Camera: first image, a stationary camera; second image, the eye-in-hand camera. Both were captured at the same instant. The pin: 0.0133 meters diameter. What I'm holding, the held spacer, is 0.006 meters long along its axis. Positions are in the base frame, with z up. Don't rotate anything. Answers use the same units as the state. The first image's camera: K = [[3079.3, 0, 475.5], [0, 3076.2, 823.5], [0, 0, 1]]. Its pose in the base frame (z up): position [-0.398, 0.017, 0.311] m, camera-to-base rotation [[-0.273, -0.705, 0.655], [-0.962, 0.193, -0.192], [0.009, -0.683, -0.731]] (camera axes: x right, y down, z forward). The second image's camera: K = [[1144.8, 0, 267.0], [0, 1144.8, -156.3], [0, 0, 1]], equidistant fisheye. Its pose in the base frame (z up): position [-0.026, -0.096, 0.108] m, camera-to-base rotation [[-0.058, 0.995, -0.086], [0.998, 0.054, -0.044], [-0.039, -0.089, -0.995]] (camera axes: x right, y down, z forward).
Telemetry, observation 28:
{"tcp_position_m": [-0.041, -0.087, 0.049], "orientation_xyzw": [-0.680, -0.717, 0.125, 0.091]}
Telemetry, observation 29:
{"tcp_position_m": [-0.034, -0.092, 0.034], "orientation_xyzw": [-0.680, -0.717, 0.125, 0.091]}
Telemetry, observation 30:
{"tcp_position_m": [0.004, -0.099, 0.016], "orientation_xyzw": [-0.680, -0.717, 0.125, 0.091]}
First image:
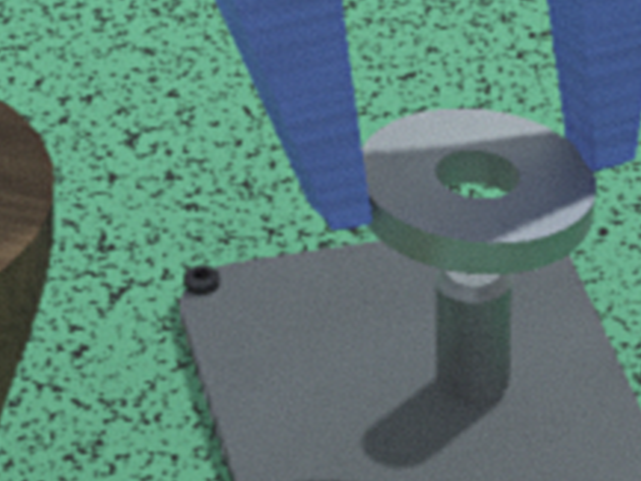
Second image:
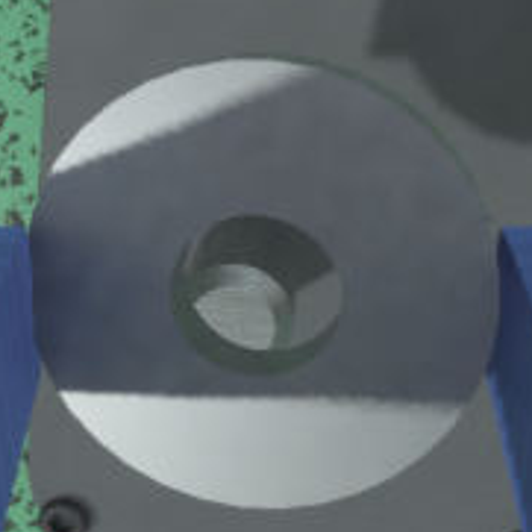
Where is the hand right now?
[0.004, -0.099, 0.016]
